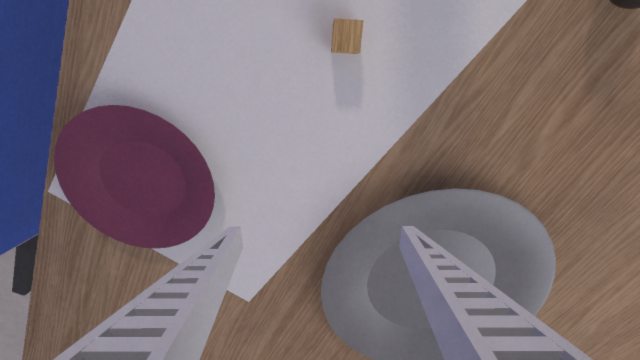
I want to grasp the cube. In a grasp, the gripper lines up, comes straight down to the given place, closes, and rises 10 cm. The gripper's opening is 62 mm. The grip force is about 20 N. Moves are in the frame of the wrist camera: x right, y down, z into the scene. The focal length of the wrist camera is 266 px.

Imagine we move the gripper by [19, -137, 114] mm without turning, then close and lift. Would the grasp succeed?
Yes.

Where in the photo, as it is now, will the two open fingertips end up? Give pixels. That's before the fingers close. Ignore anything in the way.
[305, 39] and [381, 39]

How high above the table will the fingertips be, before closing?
3 mm
